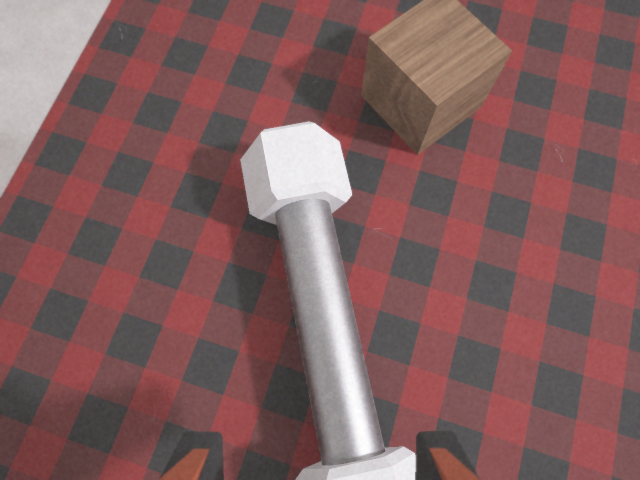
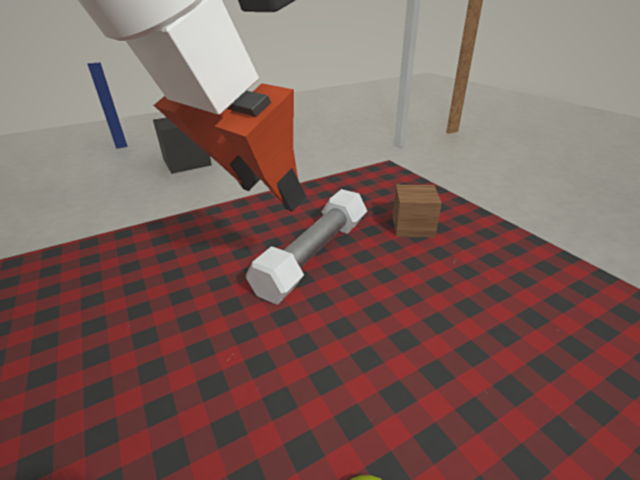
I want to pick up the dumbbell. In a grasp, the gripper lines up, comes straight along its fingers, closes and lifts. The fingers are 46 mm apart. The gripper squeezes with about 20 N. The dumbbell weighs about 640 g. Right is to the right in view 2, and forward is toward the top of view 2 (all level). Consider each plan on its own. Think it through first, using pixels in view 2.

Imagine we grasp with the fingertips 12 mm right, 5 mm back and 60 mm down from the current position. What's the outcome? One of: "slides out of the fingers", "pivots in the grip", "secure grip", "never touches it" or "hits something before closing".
Open fingertips: [274, 243] and [308, 262]
Their height above the table: 29 mm
Way in: clear.
The fingers overlap it by 15 mm from their tips.
They meet a corner or a slope.
That's too steep for friction to hold.
Answer: slides out of the fingers

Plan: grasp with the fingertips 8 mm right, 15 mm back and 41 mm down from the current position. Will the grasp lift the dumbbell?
Open fingertips: [267, 232] and [303, 252]
Their height above the table: 48 mm
Way in: clear.
Between the pads: nothing. They close 6 mm short of it.
Answer: No.

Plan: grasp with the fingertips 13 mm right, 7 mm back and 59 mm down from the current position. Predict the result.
Open fingertips: [275, 243] and [310, 263]
Their height above the table: 30 mm
Way in: clear.
The fingers overlap it by 14 mm from their tips.
They meet a corner or a slope.
That's too steep for friction to hold.
Answer: It slips out of the fingers as they lift.

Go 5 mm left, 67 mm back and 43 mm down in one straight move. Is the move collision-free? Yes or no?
Path of the gripper's tip: [273, 192] to [262, 282]
Height above the table: 89 mm to 46 mm
Nothing is in the way.
Answer: Yes

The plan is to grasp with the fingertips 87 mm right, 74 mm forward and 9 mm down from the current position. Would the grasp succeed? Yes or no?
Open fingertips: [348, 160] and [384, 171]
Their height above the table: 80 mm
Way in: clear.
Between the pads: nothing. They close 42 mm short of it.
Answer: No
